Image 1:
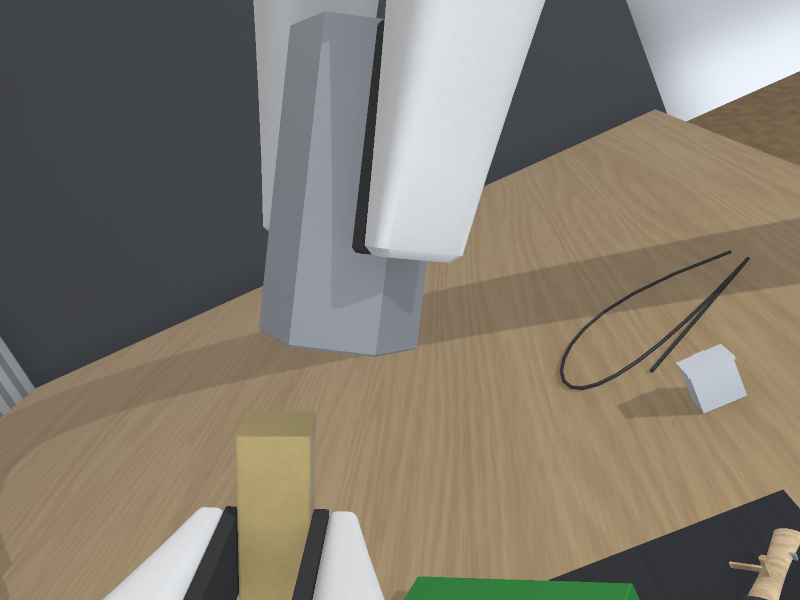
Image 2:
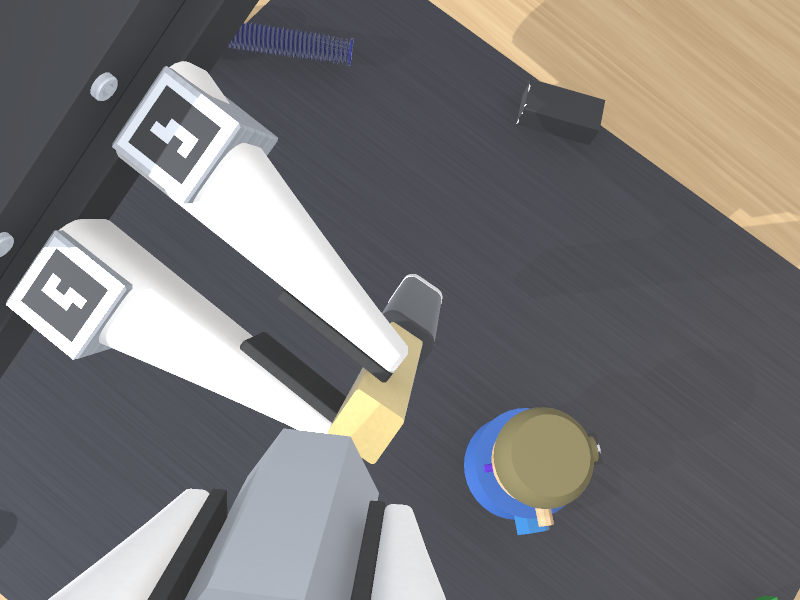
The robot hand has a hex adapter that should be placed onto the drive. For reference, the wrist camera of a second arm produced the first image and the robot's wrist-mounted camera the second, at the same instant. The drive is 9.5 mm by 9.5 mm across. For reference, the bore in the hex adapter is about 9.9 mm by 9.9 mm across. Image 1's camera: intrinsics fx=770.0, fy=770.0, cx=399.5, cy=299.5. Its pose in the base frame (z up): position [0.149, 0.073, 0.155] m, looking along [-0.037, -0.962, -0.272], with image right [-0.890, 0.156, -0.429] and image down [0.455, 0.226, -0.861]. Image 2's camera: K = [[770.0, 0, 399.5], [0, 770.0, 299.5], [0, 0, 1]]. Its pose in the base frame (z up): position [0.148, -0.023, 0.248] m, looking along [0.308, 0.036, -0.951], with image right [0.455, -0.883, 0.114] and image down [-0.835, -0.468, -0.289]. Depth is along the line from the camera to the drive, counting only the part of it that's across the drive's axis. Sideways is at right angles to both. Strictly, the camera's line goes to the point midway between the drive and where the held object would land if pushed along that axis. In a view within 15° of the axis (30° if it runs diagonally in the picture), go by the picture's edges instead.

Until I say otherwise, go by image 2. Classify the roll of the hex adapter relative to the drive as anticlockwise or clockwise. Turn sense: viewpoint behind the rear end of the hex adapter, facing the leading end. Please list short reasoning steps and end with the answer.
Across its leading end, its midline runs from (262, 502) to (365, 464)
Matched to the drive, that would run from (284, 524) to (343, 440)
So it's rolled about 32° clockwise
Answer: Clockwise
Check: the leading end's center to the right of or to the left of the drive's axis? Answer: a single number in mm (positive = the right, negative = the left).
-3.8
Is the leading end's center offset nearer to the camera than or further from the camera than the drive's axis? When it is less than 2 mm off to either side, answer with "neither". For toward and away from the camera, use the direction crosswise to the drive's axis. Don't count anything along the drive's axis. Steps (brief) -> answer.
Image 2: leading end at (313, 483), drive at (365, 427)
Image 1: leading end at (337, 340), drive at (277, 423)
Let g be the gap along the axis, d the offset away from image 2's camera, and s the offset to the right in image 2
s ≈ -3.8 mm
In image 2 it looks 10.7 mm out along the axis: 0.32 g + 0.95 d + 0.04 s = 10.7
In image 1 it looks 10.0 mm out along the axis: 0.94 g + 0.02 d + 0.34 s = 10.0
Solving: g = 11.9 mm, d = 7.4 mm
Answer: Further
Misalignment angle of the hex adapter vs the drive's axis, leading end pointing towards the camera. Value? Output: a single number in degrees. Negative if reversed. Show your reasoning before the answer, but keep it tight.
If it were straight, the hex adapter would be seen about 24° from end-on
It's seen about 31° from end-on
Its rear end leans 31 - 24 = 7° further from the camera, so its leading end points nearer to the camera
Answer: 7
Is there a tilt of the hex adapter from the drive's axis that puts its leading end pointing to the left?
Yes
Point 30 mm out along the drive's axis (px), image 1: (274, 194)
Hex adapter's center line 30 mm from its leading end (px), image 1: (365, 99)
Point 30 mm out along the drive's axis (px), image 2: (336, 499)
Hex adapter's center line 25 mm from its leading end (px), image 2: (277, 588)
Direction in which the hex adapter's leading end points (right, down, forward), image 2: [0.06, -0.27, 0.96]
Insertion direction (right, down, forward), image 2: [0.08, -0.14, 0.99]
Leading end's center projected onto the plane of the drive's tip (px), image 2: (326, 456)
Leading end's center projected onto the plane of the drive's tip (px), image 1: (337, 430)
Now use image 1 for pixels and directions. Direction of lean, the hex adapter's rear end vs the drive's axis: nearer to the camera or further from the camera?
Further
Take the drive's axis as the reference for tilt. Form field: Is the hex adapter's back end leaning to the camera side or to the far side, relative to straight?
The back end leans 4° to the far side.
